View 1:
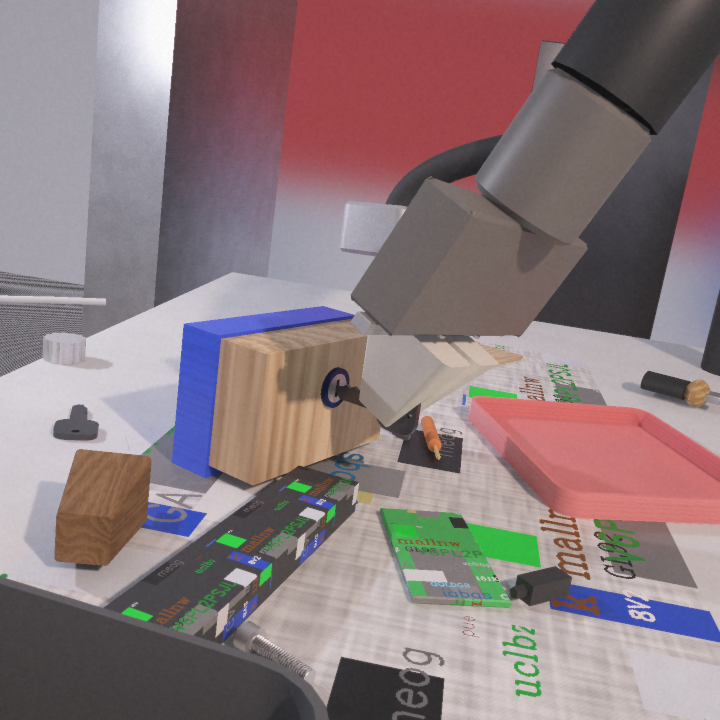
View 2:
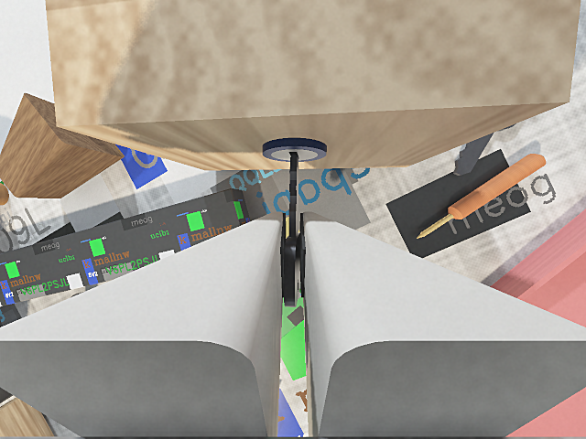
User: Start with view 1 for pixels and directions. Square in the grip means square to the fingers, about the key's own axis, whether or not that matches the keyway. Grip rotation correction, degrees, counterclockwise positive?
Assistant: -7°
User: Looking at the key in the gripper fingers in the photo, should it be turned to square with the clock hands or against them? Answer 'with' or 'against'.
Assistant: with
